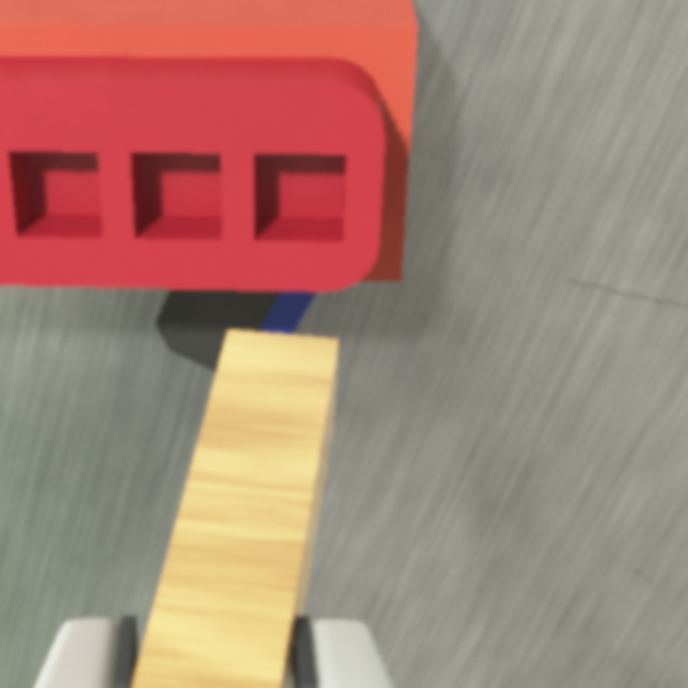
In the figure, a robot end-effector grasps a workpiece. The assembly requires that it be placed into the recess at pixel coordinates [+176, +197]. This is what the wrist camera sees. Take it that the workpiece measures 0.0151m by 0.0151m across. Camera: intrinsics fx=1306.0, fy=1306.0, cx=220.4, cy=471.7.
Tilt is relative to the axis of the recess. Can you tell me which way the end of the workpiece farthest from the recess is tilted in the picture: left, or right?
Left
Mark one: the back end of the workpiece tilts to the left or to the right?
left
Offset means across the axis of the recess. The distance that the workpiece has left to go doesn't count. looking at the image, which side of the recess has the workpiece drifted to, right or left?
right
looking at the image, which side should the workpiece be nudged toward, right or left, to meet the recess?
left
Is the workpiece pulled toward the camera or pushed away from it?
pulled
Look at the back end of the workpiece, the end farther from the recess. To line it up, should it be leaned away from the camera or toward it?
Toward it
